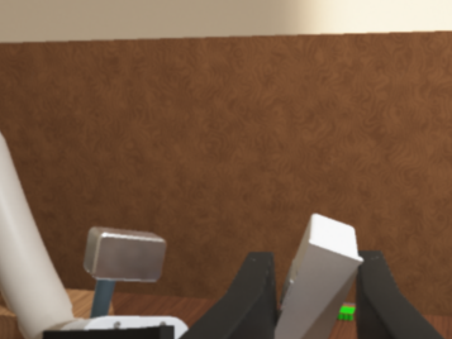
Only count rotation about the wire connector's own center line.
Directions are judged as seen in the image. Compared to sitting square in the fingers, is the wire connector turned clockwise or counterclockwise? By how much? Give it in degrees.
22 degrees clockwise

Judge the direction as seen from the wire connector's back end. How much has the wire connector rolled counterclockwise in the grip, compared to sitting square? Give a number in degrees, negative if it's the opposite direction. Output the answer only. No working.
-22
